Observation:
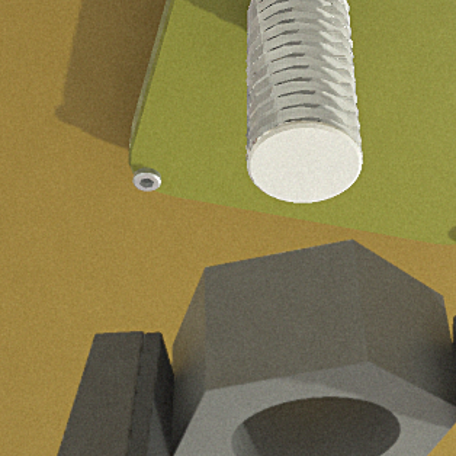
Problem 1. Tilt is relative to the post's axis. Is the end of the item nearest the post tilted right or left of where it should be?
left
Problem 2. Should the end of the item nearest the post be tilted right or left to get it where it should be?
right
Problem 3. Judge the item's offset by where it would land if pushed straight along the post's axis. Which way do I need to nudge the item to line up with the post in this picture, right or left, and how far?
Right, 0.7 mm
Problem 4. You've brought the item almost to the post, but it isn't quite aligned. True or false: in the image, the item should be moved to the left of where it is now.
False
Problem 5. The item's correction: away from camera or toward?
Away from the camera.
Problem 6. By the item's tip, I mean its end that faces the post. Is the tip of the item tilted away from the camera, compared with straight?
No
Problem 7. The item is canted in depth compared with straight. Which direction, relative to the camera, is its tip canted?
Toward the camera
